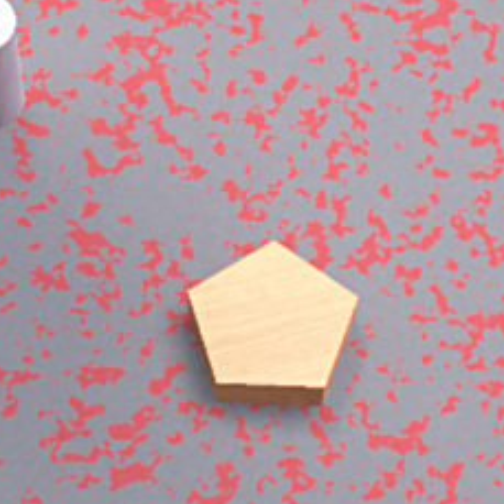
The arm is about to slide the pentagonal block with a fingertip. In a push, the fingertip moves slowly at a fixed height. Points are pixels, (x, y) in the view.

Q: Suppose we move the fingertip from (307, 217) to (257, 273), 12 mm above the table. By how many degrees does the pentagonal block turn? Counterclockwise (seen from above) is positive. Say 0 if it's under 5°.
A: 22
